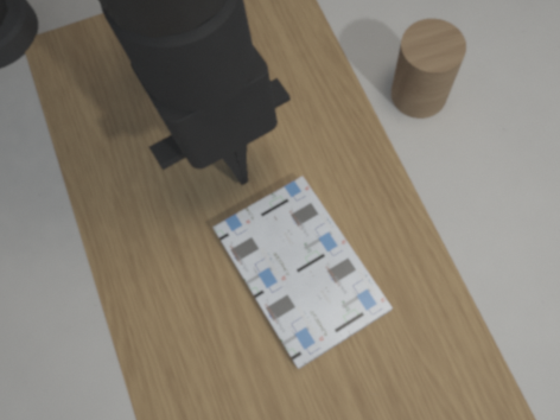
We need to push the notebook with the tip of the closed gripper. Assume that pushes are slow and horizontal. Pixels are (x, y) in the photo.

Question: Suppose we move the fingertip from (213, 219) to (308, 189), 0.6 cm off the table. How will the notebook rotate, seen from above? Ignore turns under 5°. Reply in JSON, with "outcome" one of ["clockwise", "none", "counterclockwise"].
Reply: {"outcome": "clockwise"}
